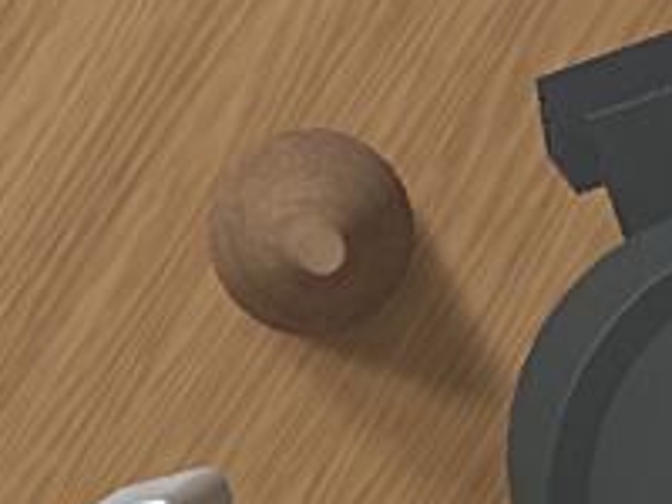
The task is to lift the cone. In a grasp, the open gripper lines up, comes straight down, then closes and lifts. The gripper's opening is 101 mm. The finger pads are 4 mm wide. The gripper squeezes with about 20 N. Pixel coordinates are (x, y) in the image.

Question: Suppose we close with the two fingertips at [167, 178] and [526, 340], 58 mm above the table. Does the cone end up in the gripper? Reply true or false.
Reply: true
